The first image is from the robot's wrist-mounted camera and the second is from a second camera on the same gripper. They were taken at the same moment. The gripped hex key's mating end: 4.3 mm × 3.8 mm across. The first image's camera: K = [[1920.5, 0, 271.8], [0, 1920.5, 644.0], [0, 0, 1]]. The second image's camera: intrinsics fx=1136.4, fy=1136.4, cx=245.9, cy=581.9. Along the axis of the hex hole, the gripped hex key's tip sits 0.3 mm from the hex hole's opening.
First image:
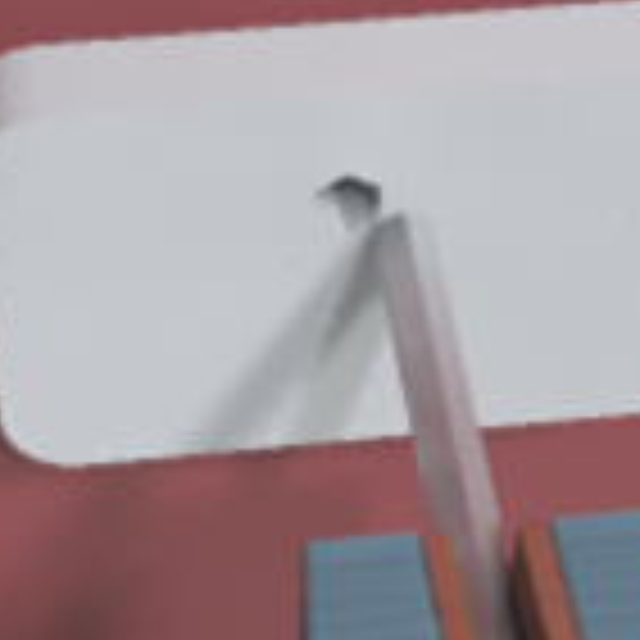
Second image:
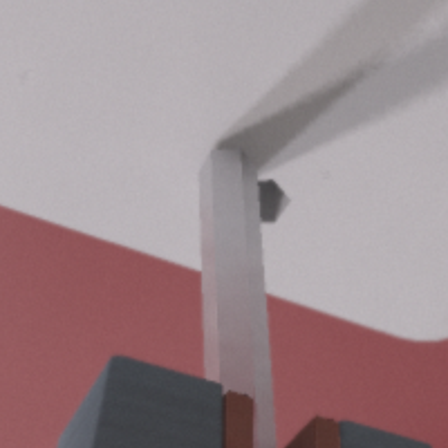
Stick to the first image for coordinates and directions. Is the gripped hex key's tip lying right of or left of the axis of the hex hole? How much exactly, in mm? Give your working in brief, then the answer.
Tip at (401, 230), hex hole at (346, 204)
Gap along the axis ≈ 0.3 mm
Pushed straight in, it lands at (400, 226)
Its miss has a component of 48.0 px right
Scale that way ≈ 15.36 px/mm
Offset = 48.0 / 15.36 = 3.1 mm
Answer: 3.1 mm right
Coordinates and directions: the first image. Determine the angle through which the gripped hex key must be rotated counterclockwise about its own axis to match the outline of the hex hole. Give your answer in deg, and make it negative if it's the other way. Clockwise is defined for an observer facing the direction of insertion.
0
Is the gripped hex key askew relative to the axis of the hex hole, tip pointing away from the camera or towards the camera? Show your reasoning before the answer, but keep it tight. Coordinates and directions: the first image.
If it were straight, the gripped hex key would be seen about 45° from end-on
It's seen about 50° from end-on
Its tail end leans 50 - 45 = 5° away from the camera, so its tip points towards the camera
Answer: towards
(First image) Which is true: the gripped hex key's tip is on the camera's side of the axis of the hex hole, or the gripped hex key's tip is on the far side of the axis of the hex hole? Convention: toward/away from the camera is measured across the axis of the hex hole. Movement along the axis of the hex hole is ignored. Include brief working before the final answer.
The first image: tip at (401, 230), hex hole at (346, 204)
The second image: tip at (227, 168), hex hole at (257, 202)
Let g be the gap along the axis, d the offset away from the first image's camera, and s the offset to the right in the first image
s ≈ 3.1 mm
In the first image it looks 2.4 mm out along the axis: 0.69 g + 0.72 d - 0.01 s = 2.4
In the second image it looks -2.4 mm out along the axis: 0.71 g - 0.68 d - 0.19 s = -2.4
Solving: g = 0.4 mm, d = 3.0 mm
Answer: far side
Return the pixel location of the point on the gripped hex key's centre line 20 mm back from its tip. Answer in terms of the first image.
(455, 480)
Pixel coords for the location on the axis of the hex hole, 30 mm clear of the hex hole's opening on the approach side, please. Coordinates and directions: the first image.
(425, 573)
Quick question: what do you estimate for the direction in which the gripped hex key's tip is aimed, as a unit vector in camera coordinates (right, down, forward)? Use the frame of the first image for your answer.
[-0.13, -0.87, 0.48]
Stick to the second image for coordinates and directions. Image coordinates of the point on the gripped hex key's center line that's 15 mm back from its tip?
(235, 316)
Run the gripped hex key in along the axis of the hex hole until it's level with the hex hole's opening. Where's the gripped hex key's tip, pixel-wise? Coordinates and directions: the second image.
(227, 165)
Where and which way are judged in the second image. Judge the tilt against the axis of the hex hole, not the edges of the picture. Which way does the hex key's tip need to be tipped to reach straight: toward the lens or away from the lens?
Toward the lens, by 5°.
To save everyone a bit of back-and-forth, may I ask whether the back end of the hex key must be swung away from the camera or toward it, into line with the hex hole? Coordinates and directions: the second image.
Away
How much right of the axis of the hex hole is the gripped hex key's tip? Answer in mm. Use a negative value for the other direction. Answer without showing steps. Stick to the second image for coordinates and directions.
-2.3
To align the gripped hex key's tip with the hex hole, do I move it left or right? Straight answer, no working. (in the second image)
right
